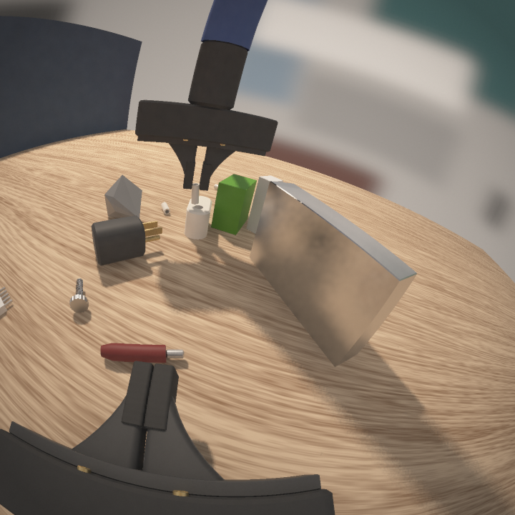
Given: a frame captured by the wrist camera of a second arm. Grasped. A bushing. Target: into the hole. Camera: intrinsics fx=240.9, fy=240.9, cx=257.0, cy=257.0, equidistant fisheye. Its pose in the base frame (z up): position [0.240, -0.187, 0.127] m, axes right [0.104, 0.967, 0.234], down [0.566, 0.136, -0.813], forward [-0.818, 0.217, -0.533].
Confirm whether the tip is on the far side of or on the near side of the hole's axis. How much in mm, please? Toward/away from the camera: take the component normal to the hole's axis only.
Unclear from this view: somewhere between 8 mm to the near side and 4 mm to the far side. A closer look or another angle would help.
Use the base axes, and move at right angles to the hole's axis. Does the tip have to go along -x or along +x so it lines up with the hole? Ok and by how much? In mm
Unclear from this view: somewhere between 10 mm -x and 2 mm +x. A closer look or another angle would help.
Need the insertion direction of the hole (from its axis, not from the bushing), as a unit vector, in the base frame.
[0.00, 0.00, -1.00]
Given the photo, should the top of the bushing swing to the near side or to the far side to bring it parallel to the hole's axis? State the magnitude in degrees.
Unclear from this view: probably between 14.0° to the near side and 17.0° to the far side. A closer look or another angle would help.
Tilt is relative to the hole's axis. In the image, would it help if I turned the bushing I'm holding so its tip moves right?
No
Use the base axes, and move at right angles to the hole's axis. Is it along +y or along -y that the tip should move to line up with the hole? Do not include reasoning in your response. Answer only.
+y
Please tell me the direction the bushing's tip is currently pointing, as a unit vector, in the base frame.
[-0.01, 0.09, -1.00]
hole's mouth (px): (198, 207)
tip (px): (194, 202)
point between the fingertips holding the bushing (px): (195, 187)
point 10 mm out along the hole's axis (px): (200, 198)
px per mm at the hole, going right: 0.9
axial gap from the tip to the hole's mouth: 4 mm
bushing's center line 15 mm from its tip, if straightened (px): (196, 189)
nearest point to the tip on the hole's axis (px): (199, 203)
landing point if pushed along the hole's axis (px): (194, 206)
